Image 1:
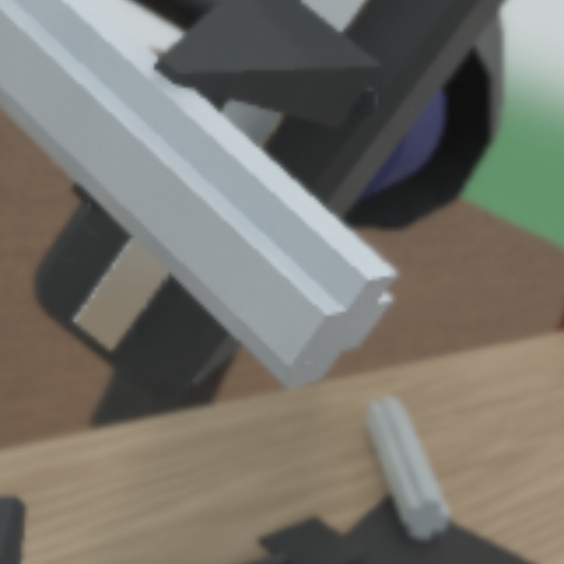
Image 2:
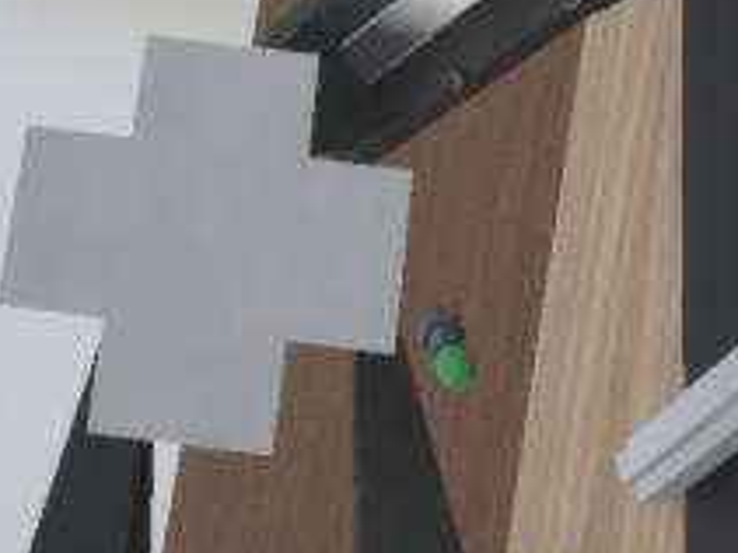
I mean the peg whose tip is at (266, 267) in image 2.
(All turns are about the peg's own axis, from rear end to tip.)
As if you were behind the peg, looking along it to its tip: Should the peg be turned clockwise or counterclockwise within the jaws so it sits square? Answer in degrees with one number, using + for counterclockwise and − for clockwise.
7

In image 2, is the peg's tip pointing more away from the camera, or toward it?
Away
